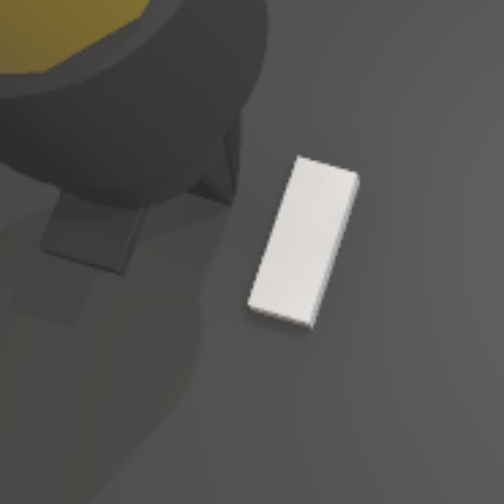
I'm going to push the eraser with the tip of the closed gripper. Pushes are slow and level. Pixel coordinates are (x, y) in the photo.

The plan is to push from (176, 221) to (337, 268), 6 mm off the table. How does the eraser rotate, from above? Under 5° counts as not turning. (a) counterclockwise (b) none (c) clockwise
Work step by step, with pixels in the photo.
In the photo, it goes mostly right.
The center of mass is at (305, 242).
The push's line passes below the center of mass.
Pushing right, below the center of mass, turns it counterclockwise.
Answer: a
